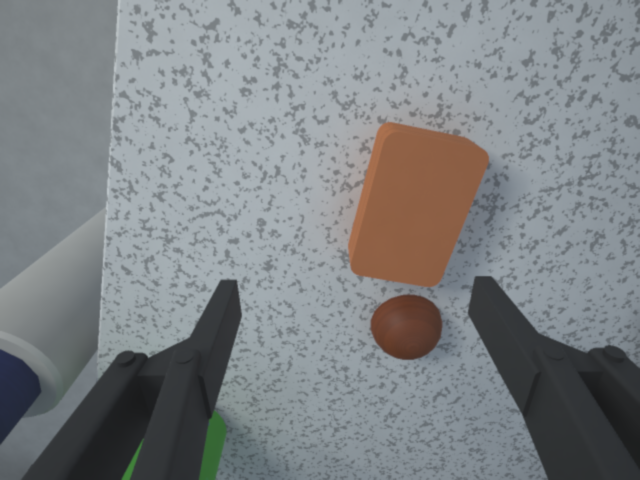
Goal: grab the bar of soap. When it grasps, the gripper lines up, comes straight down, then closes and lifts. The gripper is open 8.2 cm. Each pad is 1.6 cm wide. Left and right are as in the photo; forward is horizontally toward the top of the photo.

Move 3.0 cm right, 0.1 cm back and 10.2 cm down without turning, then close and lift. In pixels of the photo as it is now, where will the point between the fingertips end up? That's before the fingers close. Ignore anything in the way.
(393, 196)

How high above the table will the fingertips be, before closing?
0.3 cm

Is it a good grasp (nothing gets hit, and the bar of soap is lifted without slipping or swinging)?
Yes

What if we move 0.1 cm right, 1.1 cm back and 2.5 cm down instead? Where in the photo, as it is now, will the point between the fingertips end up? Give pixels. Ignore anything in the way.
(352, 283)

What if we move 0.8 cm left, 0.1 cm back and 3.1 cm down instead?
(329, 255)
